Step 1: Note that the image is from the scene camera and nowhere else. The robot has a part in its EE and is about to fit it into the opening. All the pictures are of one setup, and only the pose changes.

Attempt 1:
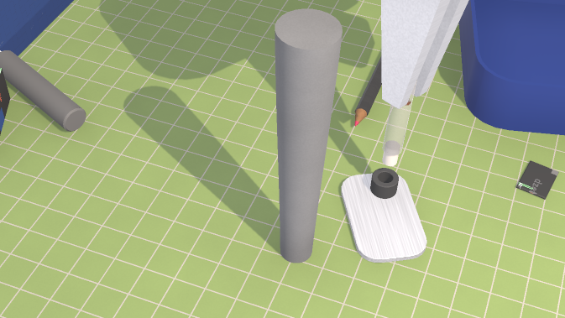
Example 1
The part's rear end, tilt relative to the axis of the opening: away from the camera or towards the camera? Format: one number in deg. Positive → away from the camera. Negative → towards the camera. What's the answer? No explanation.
6

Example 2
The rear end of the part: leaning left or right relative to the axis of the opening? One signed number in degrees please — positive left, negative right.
-2

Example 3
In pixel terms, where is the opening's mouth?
[385, 177]

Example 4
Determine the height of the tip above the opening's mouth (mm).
11 mm

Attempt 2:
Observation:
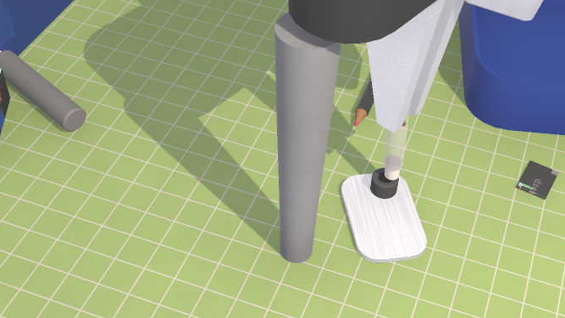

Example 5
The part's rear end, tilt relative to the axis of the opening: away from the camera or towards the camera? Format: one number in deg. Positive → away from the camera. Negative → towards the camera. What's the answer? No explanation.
-1

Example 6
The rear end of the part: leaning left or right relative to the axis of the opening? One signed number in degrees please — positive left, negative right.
2

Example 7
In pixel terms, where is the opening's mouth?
[385, 177]

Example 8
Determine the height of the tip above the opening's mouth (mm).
2 mm

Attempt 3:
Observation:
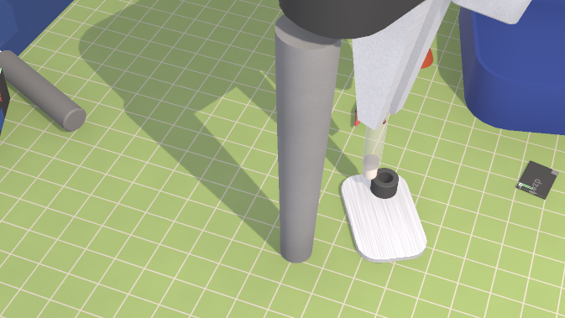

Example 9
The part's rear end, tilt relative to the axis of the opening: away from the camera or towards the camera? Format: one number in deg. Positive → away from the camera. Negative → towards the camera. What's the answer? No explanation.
1

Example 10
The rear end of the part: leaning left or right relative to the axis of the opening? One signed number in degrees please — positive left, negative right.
-1

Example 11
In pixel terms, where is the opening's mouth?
[385, 177]

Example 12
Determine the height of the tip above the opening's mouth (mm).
0 mm

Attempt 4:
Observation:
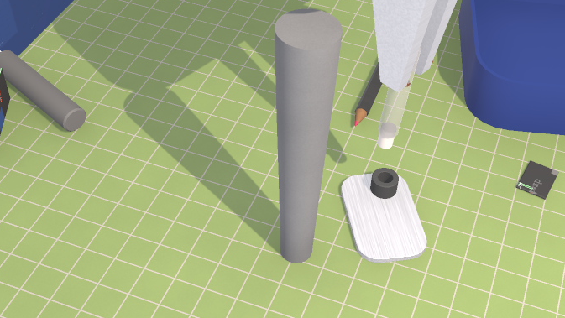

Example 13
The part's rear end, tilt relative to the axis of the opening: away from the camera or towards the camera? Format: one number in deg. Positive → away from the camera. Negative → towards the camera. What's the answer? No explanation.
4

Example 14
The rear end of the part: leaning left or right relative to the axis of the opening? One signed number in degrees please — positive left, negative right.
-5

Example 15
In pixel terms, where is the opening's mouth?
[385, 177]

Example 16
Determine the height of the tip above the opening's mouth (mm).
29 mm
